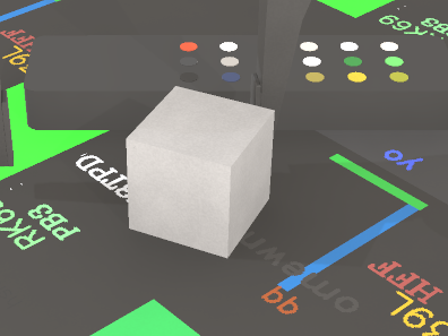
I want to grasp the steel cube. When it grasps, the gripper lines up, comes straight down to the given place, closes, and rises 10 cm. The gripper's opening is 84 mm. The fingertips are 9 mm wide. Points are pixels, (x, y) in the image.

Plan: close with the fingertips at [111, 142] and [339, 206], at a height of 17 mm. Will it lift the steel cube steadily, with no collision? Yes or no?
Yes
